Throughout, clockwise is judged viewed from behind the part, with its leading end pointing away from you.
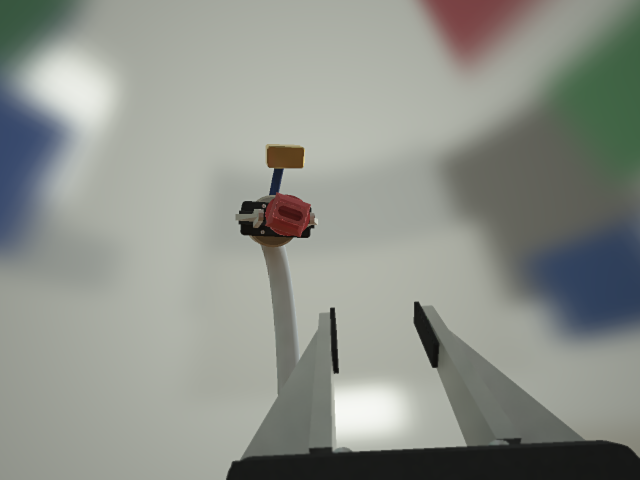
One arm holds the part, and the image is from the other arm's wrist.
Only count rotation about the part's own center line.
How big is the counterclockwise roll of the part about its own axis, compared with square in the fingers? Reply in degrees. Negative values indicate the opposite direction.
16
